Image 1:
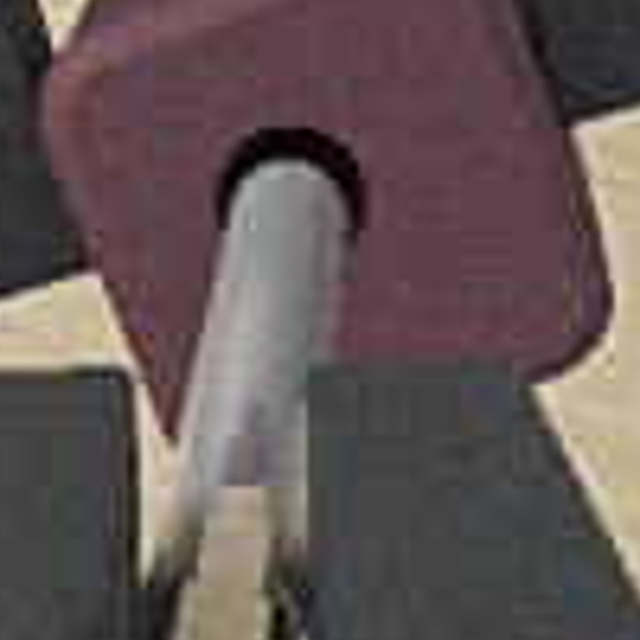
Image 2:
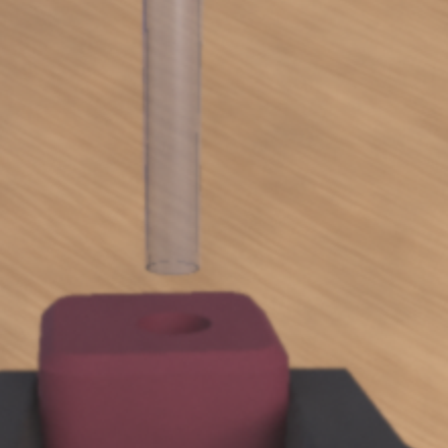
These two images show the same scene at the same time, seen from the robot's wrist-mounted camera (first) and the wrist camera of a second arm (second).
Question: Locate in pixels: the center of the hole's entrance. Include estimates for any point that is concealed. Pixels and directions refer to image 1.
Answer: (291, 201)
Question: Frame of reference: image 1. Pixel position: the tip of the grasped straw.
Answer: (288, 217)
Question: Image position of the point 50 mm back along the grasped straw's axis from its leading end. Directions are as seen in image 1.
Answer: (253, 434)
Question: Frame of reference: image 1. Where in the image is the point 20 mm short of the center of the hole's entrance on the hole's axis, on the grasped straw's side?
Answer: (281, 273)
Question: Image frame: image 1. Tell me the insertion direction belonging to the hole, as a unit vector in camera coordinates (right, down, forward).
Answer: [0.04, -0.34, 0.94]
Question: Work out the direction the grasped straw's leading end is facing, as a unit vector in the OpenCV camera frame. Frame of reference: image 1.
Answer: [0.04, -0.34, 0.94]
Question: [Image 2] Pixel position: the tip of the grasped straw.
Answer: (172, 267)
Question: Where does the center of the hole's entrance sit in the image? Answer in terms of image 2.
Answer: (174, 323)
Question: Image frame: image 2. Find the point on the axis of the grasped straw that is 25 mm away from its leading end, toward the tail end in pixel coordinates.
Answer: (172, 48)
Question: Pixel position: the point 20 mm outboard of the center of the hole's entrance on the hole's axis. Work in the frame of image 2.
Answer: (173, 157)
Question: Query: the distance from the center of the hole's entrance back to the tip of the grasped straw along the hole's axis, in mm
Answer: 7.0 mm
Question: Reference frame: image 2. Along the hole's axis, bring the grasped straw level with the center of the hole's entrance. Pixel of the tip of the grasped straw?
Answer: (172, 324)
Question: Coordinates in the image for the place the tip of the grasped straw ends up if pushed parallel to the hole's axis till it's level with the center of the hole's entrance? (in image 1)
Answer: (291, 194)
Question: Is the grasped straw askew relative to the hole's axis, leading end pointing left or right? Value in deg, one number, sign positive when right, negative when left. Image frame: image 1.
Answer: 0
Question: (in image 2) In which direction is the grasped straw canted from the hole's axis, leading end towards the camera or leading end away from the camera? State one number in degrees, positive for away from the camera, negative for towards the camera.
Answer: 0
